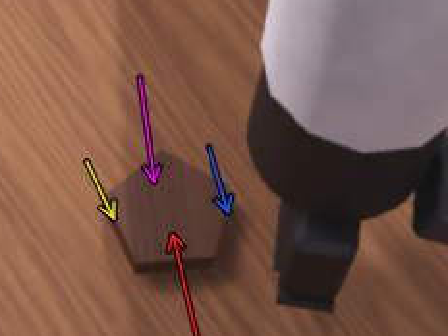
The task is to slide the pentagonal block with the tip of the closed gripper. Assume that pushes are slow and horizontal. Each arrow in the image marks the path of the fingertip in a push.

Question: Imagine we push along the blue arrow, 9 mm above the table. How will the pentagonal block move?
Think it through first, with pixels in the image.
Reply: The push goes from (208, 146) to (227, 212).
In the image, it goes mostly down.
The center of mass is at (168, 215).
The push's line passes right of the center of mass.
Pushing down, right of the center of mass, turns it clockwise.
Answer: It slides, and turns clockwise by about 35° (seen from above).
